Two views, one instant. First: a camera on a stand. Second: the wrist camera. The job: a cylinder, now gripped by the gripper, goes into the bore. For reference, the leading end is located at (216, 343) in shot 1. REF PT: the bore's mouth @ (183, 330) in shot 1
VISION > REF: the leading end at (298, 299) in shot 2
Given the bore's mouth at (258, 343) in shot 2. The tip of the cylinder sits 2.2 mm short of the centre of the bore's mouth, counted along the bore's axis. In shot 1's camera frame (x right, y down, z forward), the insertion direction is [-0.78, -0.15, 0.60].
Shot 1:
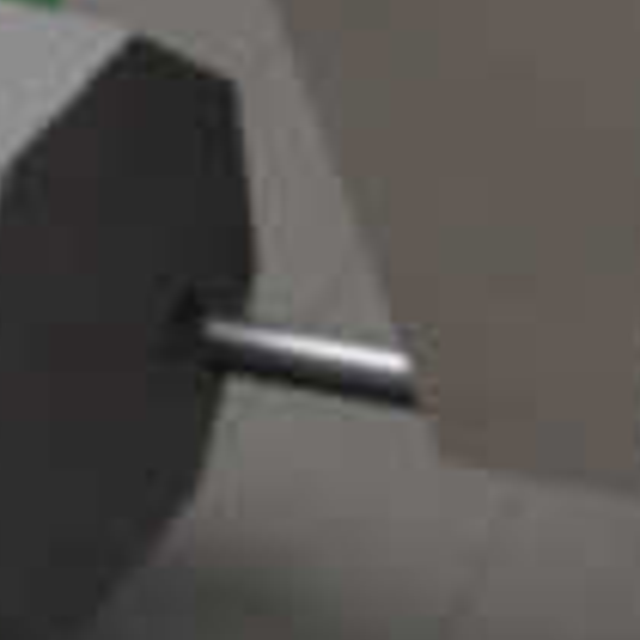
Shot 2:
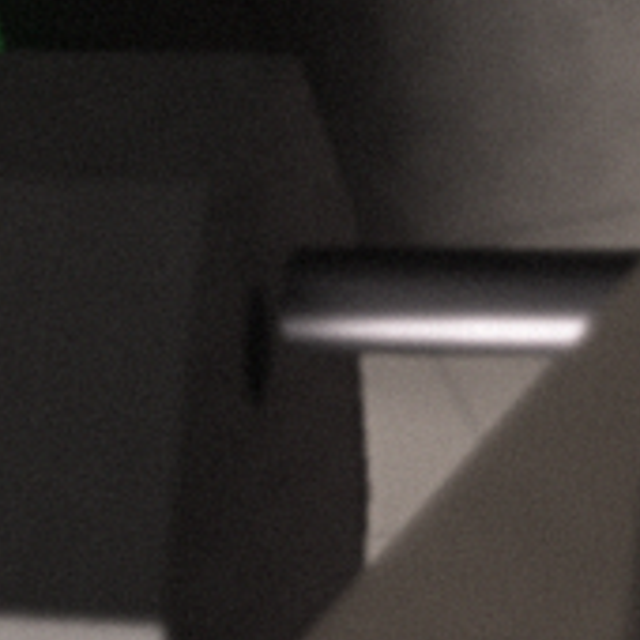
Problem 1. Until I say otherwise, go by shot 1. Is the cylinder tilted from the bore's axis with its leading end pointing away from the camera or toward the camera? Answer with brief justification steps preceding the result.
If it were straight, the cylinder would be seen about 64° from end-on
It's seen about 67° from end-on
Its back end leans 67 - 64 = 3° away from the camera, so its leading end points toward the camera
Final answer: Toward

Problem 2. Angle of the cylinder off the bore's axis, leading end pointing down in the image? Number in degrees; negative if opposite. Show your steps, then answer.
Leading end at (216, 343)
10 mm back along its center line: (323, 363)
If it were straight, that would be at (318, 373)
The difference has a component of 11.1 px up in the image
At about 11.74 px/mm, that's 11.1 / 11.74 = 0.9 mm
Its back end leans asin(0.9 / 10) = 5° that way, so its leading end points down in the image
Final answer: +5

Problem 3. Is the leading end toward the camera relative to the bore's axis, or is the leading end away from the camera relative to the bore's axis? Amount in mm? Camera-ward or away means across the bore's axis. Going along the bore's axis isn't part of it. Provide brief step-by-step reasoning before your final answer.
Shot 1: leading end at (216, 343), bore at (183, 330)
Shot 2: leading end at (298, 299), bore at (258, 343)
Let g be the gap along the axis, d the offset away from shot 1's camera, and s the offset downward in shot 1
s ≈ 0.3 mm
In shot 1 it looks 3.0 mm out along the axis: 0.9 g + 0.45 d = 3.0
In shot 2 it looks -2.2 mm across the axis (down is positive): -0.89 d - 0.45 s = -2.2
Solving: g = 2.2 mm, d = 2.3 mm
Final answer: Away, 2.3 mm
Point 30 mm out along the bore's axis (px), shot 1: (500, 423)
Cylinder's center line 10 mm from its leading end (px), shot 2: (490, 301)
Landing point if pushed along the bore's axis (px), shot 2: (256, 298)
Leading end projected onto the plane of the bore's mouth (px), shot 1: (194, 336)
